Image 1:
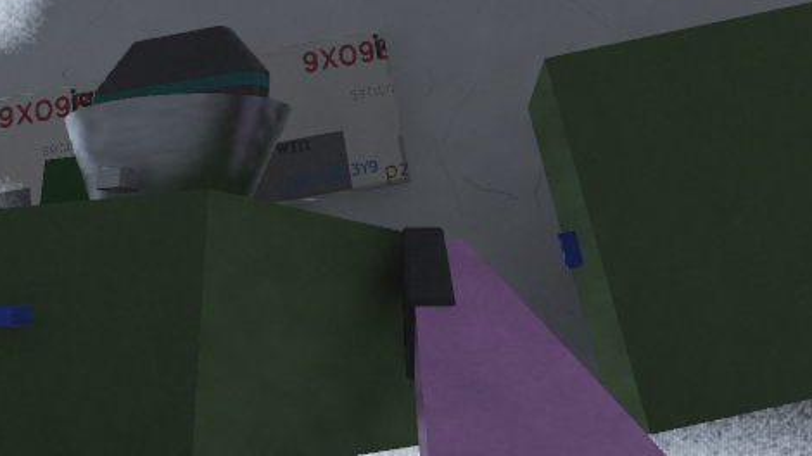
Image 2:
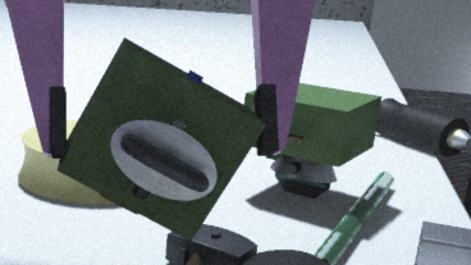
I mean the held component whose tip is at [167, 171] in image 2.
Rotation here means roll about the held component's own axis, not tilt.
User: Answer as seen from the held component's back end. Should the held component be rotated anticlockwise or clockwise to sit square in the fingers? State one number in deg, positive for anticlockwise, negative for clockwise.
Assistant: -30
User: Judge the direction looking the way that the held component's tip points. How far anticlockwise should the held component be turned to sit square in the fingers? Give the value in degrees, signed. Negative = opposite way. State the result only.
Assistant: -30
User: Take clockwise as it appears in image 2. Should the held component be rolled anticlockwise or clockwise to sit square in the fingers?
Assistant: Anticlockwise
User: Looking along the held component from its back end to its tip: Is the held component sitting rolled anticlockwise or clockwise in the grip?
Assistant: Anticlockwise
